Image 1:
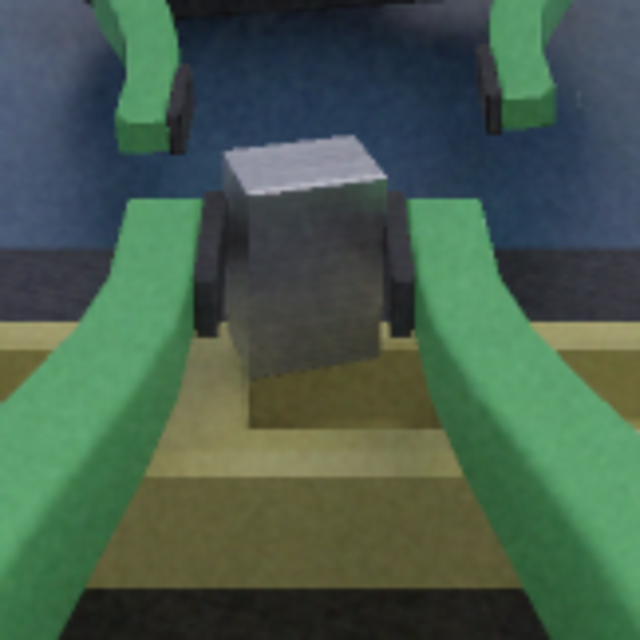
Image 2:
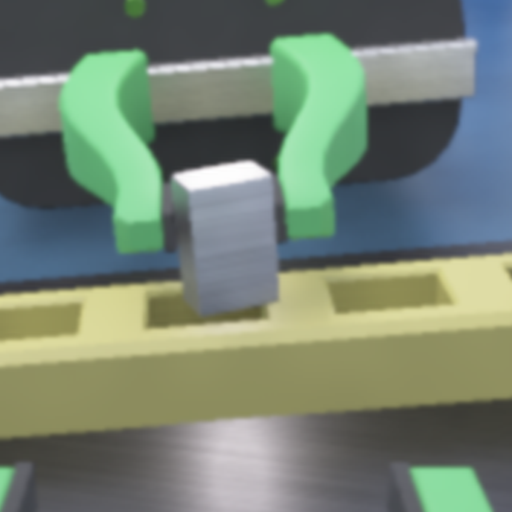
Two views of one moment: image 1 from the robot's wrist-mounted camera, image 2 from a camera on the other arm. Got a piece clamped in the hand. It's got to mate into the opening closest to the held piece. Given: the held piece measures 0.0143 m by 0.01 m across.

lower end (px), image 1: (302, 345)
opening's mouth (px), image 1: (346, 382)
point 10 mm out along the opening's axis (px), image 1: (347, 299)
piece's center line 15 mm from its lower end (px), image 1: (303, 223)
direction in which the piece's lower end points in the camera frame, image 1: [-0.01, 0.88, 0.48]
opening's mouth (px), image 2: (205, 305)
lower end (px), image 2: (231, 301)
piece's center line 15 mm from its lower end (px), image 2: (224, 216)
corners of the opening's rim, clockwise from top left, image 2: (148, 292), (259, 283), (265, 318), (146, 328)
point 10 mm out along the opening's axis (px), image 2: (200, 251)
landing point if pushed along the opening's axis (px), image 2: (232, 312)
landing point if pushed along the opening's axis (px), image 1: (302, 361)
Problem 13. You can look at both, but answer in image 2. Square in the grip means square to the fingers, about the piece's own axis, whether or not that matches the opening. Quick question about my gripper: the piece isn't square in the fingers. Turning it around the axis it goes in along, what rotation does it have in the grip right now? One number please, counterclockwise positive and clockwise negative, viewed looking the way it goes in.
17°
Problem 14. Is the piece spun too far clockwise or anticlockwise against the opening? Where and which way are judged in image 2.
anticlockwise
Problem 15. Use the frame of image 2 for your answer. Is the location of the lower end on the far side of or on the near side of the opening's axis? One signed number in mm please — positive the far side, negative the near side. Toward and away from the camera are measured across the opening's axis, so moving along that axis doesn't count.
-4
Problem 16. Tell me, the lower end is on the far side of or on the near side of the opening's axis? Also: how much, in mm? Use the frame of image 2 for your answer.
4 mm to the near side
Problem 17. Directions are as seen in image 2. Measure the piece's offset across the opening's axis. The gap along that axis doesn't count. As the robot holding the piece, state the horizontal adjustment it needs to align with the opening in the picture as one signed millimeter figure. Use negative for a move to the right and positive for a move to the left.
+5 mm
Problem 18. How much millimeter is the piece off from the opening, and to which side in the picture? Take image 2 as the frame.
5 mm to the right
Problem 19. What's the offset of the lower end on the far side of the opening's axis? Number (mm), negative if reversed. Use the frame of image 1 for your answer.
4
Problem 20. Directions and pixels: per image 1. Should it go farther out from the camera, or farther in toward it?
Farther in toward the camera, 4 mm.
